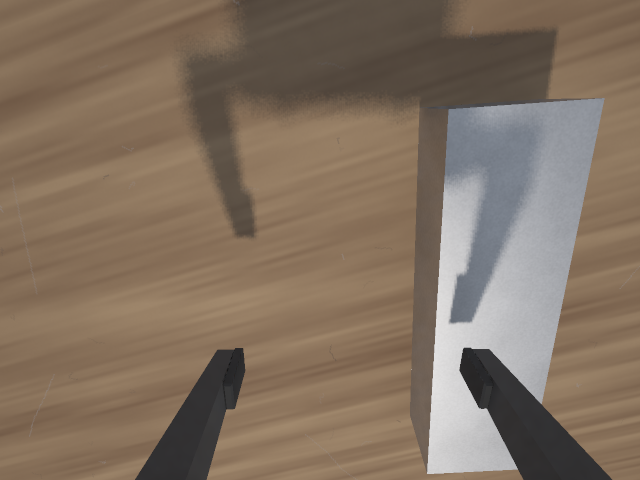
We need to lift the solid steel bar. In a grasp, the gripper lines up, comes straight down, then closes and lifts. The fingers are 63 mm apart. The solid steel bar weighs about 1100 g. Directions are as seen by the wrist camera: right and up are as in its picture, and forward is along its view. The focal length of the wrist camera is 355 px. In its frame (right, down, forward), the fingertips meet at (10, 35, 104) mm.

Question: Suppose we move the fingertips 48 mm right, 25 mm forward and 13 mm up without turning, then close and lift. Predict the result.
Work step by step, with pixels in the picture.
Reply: Open fingertips: (391, 300) and (565, 299)
Their height above the table: 13 mm
Way in: clear.
The fingers overlap it by 15 mm from their tips.
Width at the pads: 39 mm
Once gripped, the pads press on it head-on.
Weight: about 1100 g
Center of mass: (478, 303), 2 mm horizontally from the middle of where it's gripped
The pads can hold that.
Answer: It's held firmly, and lifts cleanly.

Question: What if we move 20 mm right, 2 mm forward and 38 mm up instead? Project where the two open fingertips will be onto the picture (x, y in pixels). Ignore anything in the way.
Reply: (312, 228) and (524, 228)

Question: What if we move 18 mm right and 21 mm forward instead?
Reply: (310, 338) and (489, 338)
